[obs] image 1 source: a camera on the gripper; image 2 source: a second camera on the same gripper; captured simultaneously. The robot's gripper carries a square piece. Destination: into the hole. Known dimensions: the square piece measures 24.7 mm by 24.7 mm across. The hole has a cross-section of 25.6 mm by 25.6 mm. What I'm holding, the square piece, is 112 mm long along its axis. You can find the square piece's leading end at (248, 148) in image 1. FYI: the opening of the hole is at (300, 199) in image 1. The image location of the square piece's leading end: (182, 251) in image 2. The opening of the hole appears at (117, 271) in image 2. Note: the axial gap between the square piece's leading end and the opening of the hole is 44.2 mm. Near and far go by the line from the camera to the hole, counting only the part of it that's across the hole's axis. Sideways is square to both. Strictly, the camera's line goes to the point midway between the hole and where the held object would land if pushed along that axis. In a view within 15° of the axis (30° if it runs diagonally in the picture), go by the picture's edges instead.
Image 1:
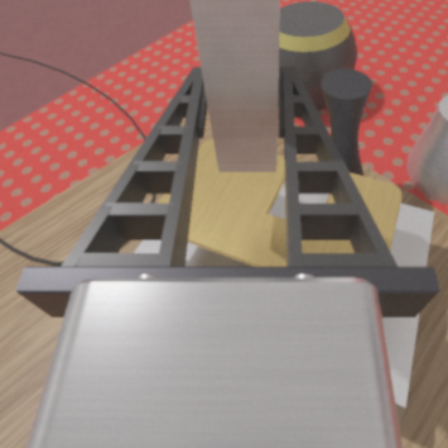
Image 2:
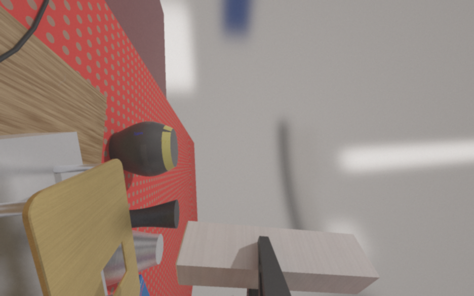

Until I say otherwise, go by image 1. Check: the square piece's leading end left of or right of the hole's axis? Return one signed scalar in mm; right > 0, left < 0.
-22

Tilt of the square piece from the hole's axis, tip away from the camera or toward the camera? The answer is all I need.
Away

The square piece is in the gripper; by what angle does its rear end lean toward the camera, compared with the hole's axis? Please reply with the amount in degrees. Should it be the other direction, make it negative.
10

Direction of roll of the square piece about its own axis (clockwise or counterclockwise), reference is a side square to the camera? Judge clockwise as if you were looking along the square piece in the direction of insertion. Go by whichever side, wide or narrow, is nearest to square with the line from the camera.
Clockwise

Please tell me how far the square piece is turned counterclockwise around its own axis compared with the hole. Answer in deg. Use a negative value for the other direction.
23

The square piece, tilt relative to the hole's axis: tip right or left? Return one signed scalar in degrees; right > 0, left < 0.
-4

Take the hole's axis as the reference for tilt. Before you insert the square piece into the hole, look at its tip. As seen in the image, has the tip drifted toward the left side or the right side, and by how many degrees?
The left side, 4 degrees

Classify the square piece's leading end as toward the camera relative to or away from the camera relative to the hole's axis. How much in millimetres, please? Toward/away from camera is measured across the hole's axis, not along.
3 mm toward

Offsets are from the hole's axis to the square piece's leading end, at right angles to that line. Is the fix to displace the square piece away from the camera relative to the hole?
Yes
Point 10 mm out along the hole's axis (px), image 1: (299, 187)
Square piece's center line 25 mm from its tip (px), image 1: (246, 113)
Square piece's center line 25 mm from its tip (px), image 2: (223, 254)
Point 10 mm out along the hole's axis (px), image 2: (133, 268)
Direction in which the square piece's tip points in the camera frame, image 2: [-0.99, -0.11, -0.07]
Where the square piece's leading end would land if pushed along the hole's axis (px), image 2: (100, 264)
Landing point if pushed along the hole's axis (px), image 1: (258, 209)

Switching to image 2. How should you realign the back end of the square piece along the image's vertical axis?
Tilt it up

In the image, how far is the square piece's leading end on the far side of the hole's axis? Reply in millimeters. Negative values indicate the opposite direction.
-22

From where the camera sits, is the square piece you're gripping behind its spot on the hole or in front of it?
In front
